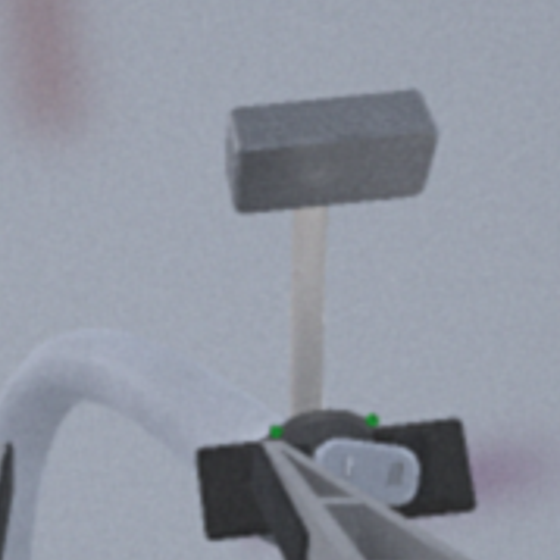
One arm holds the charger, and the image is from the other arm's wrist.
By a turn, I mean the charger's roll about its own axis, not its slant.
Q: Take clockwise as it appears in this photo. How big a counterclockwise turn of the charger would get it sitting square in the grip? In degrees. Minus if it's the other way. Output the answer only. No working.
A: +15.2

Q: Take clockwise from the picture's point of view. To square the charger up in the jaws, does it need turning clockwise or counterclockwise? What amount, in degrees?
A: counterclockwise, 15.2°

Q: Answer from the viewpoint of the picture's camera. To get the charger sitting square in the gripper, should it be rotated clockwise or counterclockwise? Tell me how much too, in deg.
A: counterclockwise, 15.2°

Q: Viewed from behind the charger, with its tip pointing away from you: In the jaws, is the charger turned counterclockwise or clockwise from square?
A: counterclockwise
